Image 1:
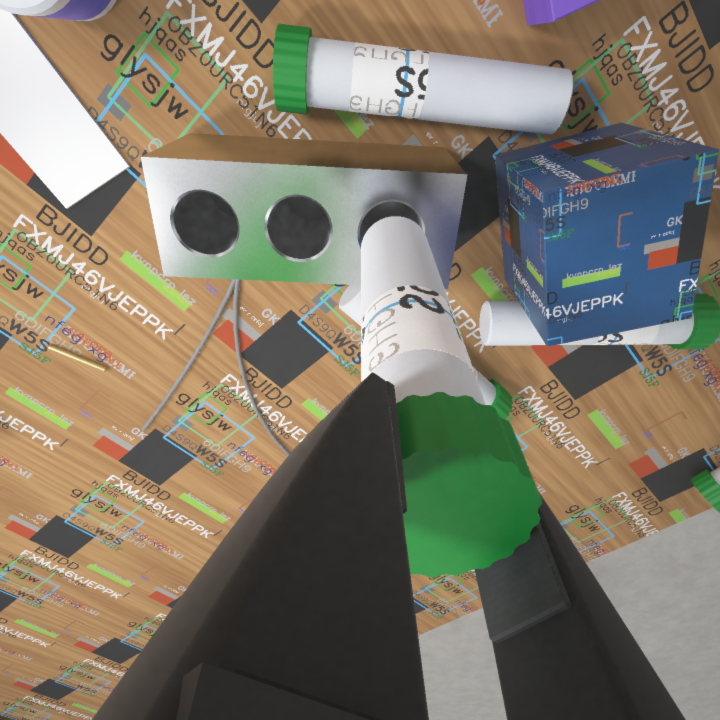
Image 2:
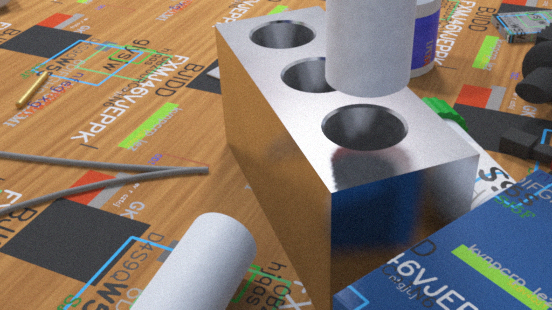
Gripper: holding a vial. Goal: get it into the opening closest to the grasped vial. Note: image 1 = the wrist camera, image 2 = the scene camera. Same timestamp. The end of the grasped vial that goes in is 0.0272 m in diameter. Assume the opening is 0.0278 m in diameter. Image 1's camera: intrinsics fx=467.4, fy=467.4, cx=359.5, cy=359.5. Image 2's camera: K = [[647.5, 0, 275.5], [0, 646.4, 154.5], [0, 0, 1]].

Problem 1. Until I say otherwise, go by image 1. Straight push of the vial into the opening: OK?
Yes. It's lined up and straight, so push it straight in.
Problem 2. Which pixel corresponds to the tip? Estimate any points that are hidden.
[394, 249]
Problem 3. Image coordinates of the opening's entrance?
[391, 234]
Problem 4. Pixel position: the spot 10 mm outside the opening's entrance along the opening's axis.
[392, 241]
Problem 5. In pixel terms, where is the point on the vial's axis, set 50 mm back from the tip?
[403, 304]
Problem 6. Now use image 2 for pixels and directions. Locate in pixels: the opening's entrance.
[364, 126]
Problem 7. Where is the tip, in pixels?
[367, 78]
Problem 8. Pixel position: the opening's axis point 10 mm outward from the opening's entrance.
[365, 100]
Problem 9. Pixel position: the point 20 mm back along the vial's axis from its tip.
[369, 21]
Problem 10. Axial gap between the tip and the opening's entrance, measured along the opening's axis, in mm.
19 mm
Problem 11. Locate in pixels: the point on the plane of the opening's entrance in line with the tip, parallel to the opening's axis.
[364, 126]
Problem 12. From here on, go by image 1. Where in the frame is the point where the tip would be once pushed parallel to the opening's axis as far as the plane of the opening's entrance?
[391, 234]
